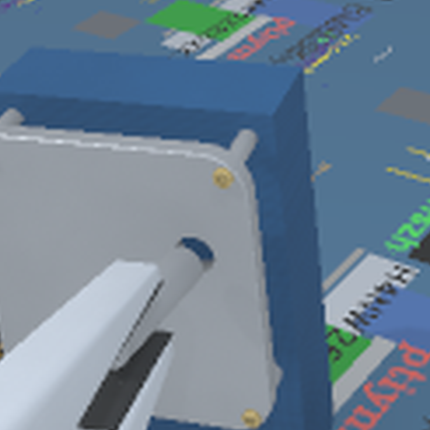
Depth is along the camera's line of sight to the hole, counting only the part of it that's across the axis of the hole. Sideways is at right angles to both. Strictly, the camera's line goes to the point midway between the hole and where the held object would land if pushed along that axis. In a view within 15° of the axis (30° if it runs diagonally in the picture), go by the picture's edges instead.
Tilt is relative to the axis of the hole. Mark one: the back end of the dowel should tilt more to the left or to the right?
right
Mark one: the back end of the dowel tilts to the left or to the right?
left
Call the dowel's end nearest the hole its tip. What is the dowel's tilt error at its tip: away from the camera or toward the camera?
The tip is off by 11° away from the camera.
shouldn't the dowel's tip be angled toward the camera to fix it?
yes
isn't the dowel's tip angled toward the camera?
no
